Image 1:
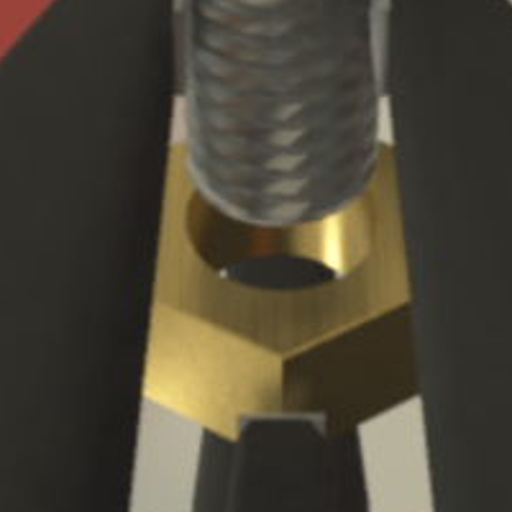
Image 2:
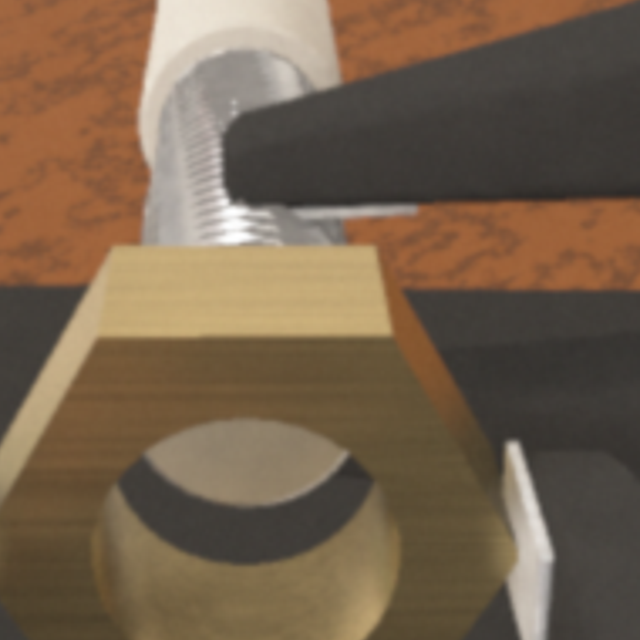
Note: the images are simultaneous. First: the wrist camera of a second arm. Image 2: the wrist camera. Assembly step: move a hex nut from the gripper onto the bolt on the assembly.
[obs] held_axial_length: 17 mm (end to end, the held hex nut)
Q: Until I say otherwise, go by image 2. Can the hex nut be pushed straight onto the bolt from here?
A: Yes. It's lined up and straight, so guide it straight on.
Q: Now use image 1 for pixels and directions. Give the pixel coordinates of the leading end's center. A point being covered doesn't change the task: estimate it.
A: (281, 216)
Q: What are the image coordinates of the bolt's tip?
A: (281, 160)
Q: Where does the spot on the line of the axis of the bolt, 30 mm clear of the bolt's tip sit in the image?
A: (281, 349)
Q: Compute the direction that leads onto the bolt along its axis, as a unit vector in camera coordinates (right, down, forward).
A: [0.00, -0.81, -0.59]
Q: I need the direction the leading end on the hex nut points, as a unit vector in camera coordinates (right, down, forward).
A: [0.00, -0.81, -0.59]
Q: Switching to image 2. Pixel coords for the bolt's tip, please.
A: (245, 402)
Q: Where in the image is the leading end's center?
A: (245, 447)
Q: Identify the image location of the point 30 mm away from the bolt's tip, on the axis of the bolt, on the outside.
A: (246, 596)
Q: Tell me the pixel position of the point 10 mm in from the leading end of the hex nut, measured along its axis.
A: (245, 509)
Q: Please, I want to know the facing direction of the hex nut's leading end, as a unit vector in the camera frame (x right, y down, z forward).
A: [-0.01, -0.47, 0.88]
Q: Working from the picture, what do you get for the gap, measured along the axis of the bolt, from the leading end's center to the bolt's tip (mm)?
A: 8.1
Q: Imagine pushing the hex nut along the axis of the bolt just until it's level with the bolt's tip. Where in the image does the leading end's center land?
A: (245, 402)
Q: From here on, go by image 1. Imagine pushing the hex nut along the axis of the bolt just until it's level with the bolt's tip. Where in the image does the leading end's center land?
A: (281, 160)
